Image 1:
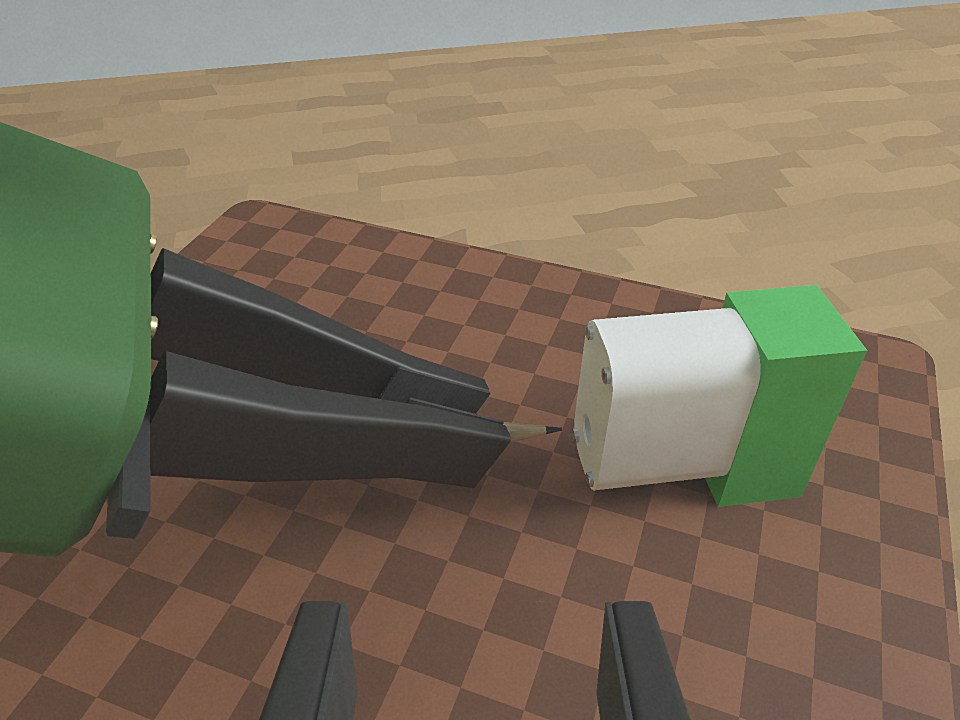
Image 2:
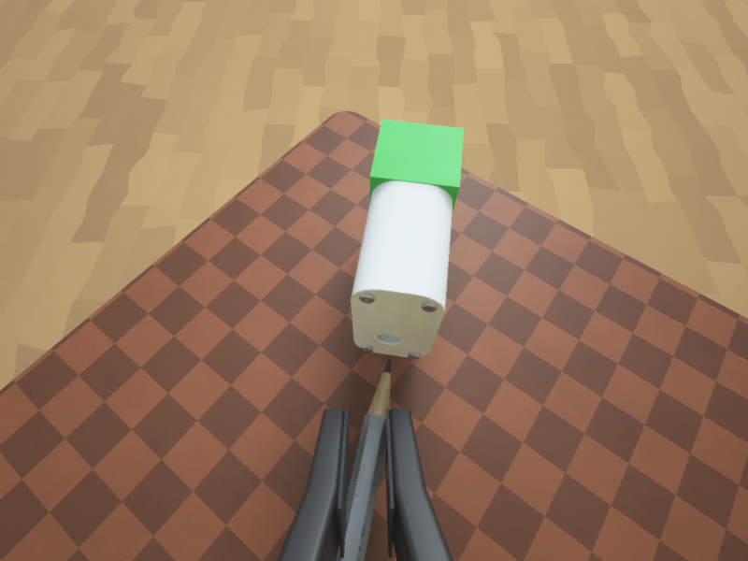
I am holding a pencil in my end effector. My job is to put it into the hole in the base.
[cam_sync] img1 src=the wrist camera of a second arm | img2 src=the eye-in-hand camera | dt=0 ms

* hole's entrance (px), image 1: [586, 429]
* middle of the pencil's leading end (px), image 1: [561, 429]
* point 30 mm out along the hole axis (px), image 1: [495, 439]
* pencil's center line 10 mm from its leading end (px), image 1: [530, 431]
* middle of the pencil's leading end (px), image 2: [389, 359]
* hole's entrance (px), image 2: [388, 339]
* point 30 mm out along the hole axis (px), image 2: [377, 419]
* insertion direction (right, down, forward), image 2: [0.15, -0.86, 0.48]
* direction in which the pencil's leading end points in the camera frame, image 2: [0.21, -0.86, 0.47]
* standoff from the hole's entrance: 0.0088 m
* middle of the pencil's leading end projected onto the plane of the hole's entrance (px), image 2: [392, 337]
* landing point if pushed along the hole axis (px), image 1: [588, 426]
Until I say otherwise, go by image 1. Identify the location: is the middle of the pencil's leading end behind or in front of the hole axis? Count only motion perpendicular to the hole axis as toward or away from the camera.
in front
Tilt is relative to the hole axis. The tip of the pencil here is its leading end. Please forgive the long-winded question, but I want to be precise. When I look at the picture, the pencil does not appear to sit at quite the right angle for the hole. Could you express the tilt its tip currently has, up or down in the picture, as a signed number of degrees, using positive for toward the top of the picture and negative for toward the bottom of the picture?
-2°
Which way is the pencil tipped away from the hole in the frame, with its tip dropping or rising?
dropping
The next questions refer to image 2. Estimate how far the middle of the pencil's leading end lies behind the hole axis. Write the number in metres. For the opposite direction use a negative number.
-0.0031
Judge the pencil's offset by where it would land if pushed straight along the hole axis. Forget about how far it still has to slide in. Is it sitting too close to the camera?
Yes
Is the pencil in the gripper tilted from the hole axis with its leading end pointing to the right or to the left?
right
